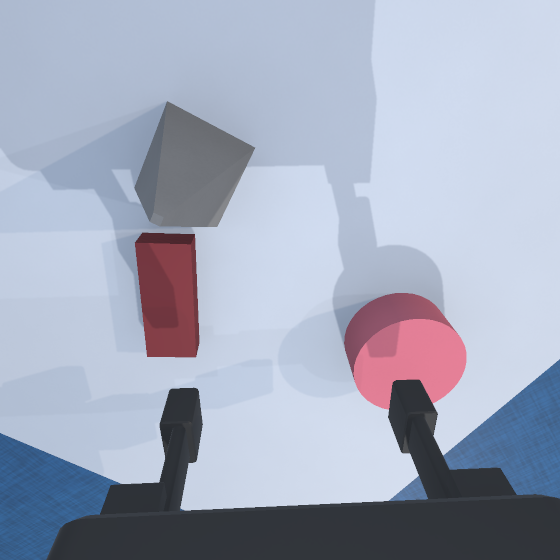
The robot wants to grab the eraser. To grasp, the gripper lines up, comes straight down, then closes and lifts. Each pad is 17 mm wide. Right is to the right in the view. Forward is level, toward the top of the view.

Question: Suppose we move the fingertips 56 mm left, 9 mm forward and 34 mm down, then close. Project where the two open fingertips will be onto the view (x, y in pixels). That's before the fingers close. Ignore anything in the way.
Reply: (81, 340) and (246, 334)

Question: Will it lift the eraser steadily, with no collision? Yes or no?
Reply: Yes

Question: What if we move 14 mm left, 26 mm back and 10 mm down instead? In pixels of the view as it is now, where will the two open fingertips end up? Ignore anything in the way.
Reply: (177, 438) and (346, 431)

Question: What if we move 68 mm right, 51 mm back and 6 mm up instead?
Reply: (368, 505) and (535, 497)
